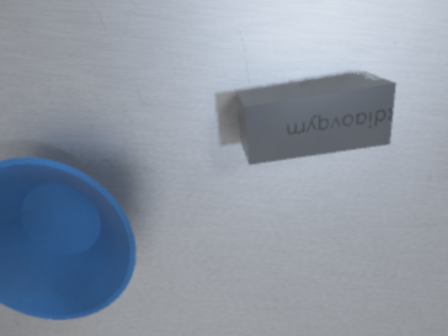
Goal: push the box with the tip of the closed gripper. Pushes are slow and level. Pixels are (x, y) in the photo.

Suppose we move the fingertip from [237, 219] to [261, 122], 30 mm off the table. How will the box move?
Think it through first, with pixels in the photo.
In the photo, it goes mostly up.
The center of mass is at [308, 116]. Projected to the push's height, it's at [312, 120].
The push's line passes left of the center of mass.
Pushing up, left of the center of mass, turns it clockwise.
Answer: It slides, and turns clockwise by about 35° (seen from above).
